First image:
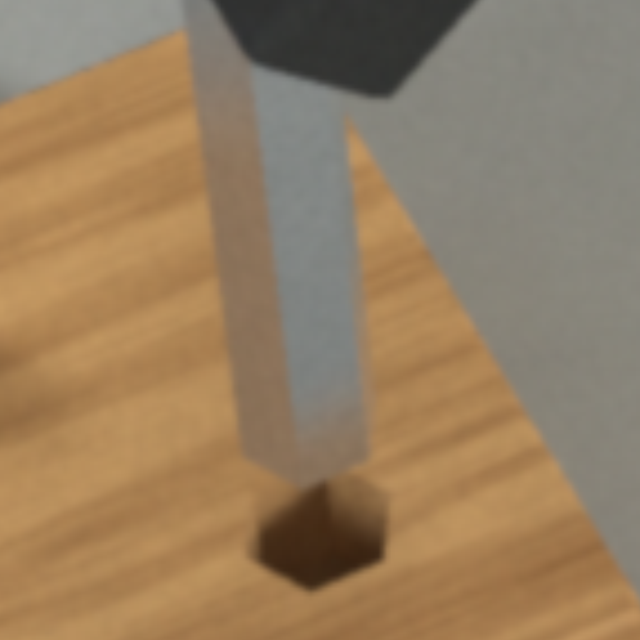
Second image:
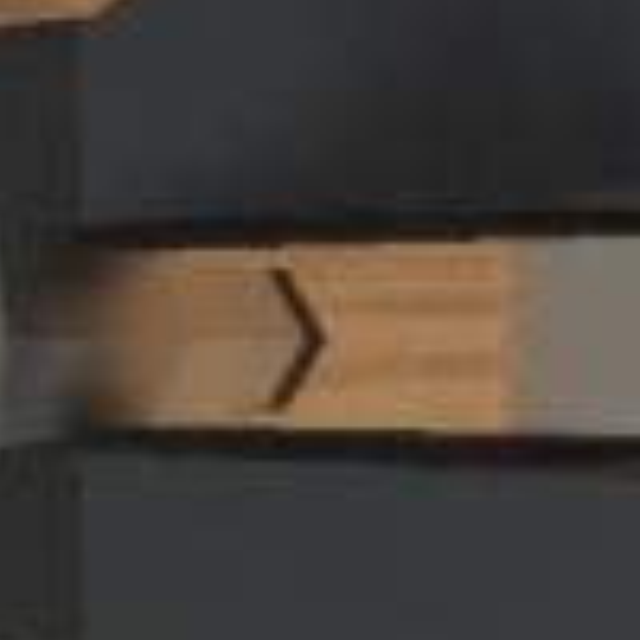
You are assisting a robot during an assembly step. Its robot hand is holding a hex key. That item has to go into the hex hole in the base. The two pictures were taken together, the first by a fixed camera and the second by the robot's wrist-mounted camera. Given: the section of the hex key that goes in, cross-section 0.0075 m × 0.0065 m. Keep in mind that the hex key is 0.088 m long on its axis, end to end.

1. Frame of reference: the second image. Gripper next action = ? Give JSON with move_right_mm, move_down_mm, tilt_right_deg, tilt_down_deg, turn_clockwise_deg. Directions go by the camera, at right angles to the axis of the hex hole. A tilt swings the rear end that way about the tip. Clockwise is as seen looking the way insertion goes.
{"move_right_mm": -0.2, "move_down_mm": 0.1, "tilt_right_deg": 0, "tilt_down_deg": 0, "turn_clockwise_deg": 0}
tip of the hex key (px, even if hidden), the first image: [309, 433]
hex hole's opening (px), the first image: [317, 524]
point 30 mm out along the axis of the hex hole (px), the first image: [274, 171]
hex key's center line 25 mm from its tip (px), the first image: [273, 133]
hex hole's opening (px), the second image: [244, 339]
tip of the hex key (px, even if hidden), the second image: [228, 337]
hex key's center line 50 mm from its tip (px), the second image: [55, 338]
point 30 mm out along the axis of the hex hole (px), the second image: [160, 339]
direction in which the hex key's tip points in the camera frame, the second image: [0.13, -0.03, 0.99]
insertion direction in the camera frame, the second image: [0.13, -0.03, 0.99]
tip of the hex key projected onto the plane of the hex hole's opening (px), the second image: [248, 338]
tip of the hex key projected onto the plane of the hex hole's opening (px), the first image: [320, 522]
